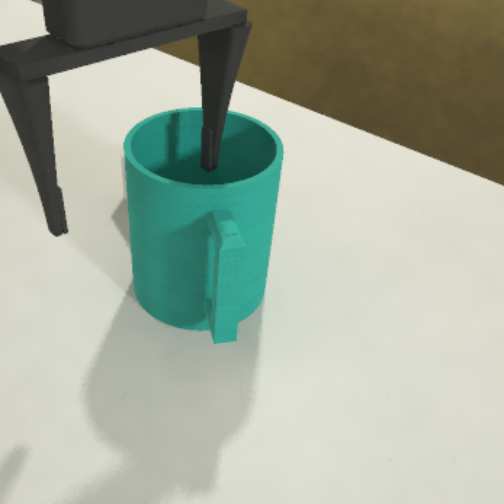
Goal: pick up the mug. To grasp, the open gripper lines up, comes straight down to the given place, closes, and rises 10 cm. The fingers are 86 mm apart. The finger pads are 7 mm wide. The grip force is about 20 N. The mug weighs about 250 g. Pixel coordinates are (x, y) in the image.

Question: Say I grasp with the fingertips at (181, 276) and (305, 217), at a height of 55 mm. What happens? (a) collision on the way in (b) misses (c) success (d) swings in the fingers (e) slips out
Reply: c
